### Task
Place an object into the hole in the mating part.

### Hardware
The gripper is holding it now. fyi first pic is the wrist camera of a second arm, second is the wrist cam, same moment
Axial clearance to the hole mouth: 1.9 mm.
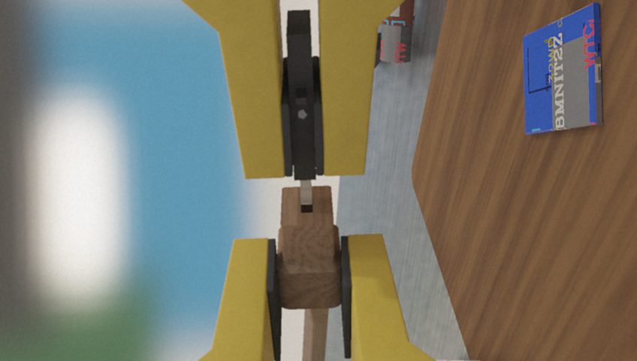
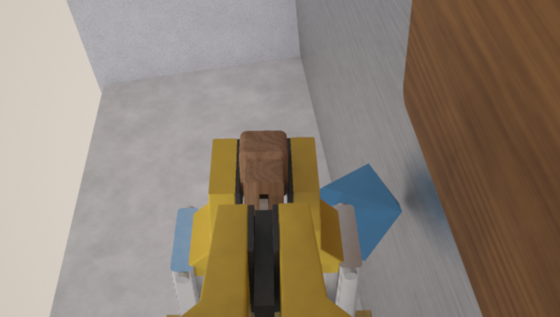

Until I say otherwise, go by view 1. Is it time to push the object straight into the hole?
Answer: Yes. It's lined up and straight, so slide it straight in.
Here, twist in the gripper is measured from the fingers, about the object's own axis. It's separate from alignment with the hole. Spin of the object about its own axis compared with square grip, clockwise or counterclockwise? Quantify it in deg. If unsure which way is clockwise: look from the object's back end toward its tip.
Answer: 0°
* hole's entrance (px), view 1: [306, 204]
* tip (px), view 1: [306, 197]
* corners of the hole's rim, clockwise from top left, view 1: [300, 196], [312, 196], [313, 212], [300, 213]
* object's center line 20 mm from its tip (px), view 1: [302, 113]
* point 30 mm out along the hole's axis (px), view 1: [301, 75]
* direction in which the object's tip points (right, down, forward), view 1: [0.03, 0.85, 0.53]
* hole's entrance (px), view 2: [264, 202]
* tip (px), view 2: [264, 206]
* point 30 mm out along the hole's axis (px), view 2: [264, 287]
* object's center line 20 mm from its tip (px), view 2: [264, 261]
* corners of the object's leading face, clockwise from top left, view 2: [259, 198], [268, 198], [268, 214], [260, 214]
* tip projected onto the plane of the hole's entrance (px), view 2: [264, 202]
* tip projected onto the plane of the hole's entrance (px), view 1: [306, 204]
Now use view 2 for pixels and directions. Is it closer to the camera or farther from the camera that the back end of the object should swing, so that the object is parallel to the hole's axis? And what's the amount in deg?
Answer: 0°
